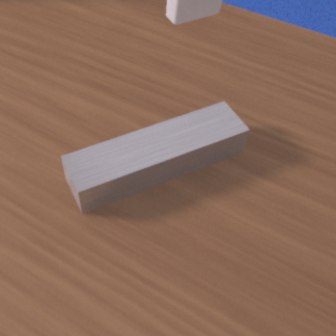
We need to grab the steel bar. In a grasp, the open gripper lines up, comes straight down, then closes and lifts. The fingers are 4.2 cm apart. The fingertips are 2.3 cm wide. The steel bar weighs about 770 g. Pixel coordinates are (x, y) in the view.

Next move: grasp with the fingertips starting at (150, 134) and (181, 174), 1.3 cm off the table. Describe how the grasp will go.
It's held firmly, and lifts cleanly.
